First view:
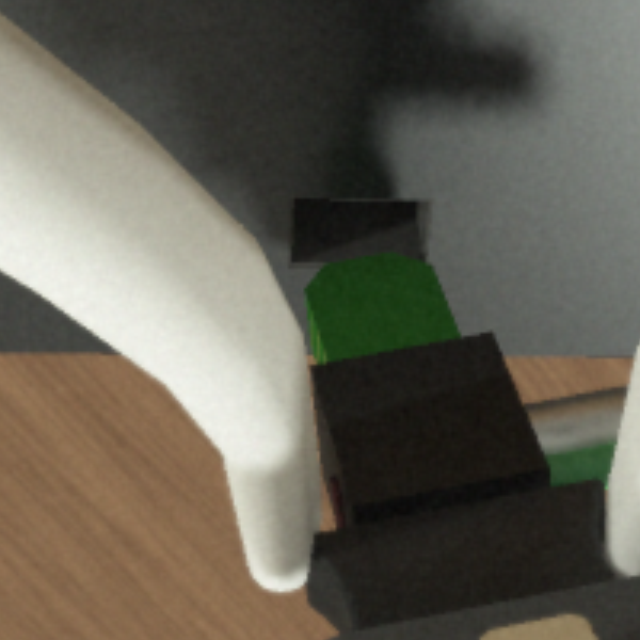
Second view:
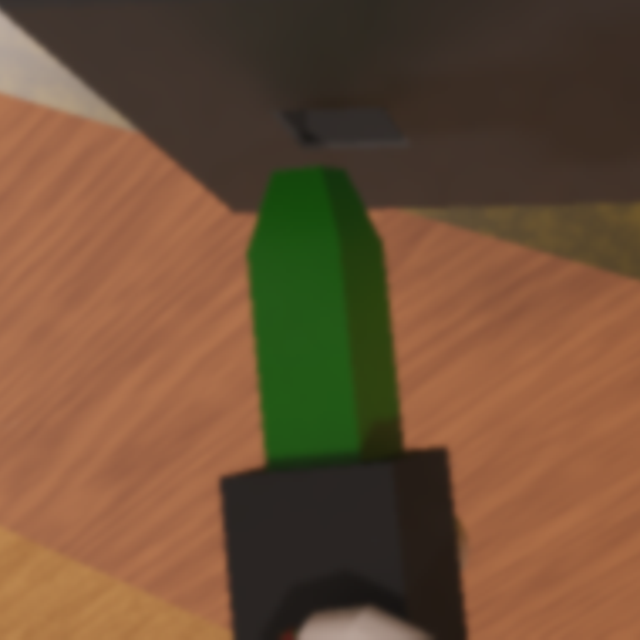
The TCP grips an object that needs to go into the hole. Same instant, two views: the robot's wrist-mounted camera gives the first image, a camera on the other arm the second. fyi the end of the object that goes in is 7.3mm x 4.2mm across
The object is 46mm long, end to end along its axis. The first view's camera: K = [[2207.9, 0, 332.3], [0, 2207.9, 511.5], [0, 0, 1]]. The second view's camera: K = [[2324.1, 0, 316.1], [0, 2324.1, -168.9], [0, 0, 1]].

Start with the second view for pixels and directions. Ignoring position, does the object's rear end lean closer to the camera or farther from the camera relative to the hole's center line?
farther
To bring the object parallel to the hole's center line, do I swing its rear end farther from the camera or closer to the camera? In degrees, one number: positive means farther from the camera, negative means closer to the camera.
-7
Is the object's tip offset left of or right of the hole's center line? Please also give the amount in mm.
left, 1.5 mm
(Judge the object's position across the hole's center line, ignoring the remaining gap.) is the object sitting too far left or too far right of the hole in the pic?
too far left
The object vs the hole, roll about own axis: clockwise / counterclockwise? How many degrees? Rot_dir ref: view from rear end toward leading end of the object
counterclockwise, 7°
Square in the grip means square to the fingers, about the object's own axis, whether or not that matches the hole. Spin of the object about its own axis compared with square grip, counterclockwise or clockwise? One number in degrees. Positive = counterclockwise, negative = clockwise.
5
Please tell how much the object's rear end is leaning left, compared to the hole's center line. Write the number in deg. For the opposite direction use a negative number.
-6
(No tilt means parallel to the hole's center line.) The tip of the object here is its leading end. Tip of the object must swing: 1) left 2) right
2
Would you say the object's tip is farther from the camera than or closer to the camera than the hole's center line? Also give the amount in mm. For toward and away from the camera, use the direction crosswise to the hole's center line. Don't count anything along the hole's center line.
farther, 0.2 mm
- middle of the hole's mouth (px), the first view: (359, 234)
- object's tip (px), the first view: (359, 273)
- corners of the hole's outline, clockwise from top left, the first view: (294, 201), (429, 202), (423, 266), (291, 265)
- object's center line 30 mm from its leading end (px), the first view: (483, 623)
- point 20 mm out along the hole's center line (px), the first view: (380, 472)
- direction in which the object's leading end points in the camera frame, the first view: [-0.19, -0.64, 0.75]
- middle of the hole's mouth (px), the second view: (342, 129)
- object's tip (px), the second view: (309, 170)
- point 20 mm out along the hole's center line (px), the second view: (341, 597)
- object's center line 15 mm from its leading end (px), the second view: (342, 517)
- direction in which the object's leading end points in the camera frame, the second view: [-0.10, -0.97, 0.21]
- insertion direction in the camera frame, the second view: [0.01, -0.94, 0.34]
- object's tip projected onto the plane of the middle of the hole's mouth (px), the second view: (309, 130)
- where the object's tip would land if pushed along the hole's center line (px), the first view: (357, 254)
